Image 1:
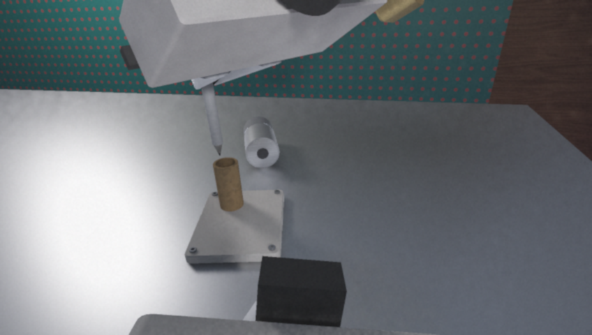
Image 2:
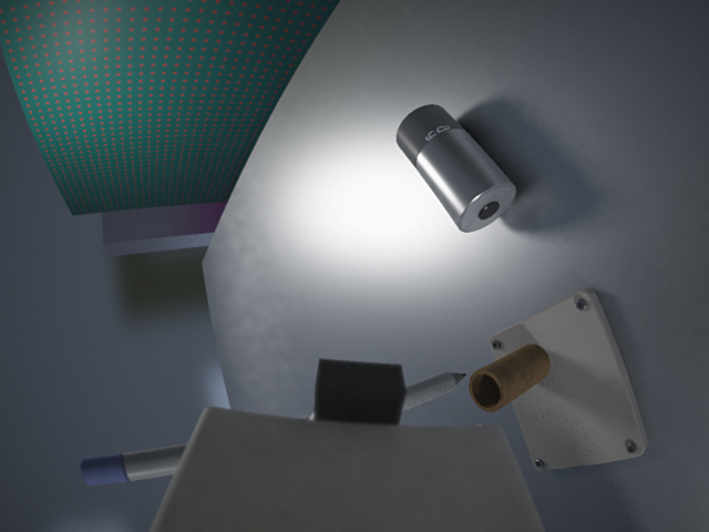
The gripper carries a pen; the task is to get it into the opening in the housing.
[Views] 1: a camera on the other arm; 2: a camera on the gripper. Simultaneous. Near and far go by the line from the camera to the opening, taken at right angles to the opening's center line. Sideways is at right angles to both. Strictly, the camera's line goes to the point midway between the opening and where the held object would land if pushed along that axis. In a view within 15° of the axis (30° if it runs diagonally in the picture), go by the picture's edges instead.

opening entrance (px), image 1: [225, 162]
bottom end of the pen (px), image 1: [219, 155]
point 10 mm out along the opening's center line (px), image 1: [223, 150]
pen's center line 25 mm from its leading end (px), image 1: [214, 124]
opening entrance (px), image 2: [485, 391]
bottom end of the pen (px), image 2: [465, 374]
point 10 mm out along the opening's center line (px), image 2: [469, 400]
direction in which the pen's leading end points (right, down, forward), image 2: [0.86, -0.09, 0.49]
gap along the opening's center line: 1.5 mm
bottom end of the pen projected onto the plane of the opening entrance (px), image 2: [467, 373]
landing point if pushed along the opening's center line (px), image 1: [220, 157]

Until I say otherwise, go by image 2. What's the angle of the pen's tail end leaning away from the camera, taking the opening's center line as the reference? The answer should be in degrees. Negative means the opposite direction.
1

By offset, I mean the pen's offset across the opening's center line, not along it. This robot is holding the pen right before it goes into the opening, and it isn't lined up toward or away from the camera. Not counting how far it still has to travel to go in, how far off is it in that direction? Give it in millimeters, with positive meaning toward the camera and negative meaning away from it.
-4.6 mm

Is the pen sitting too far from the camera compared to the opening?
Yes

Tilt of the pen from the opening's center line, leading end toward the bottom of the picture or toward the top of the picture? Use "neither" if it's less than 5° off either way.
neither

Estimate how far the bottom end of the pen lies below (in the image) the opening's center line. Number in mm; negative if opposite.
-10.0

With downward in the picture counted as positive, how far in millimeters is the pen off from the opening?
-10.0 mm

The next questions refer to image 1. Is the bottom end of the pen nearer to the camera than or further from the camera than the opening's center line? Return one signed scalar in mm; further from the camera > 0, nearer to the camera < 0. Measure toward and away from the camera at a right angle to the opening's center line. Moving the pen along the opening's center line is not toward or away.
10.6

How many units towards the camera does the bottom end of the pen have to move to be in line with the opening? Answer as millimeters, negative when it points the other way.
10.6

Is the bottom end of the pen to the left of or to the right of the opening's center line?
left

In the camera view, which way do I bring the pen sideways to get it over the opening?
To the right
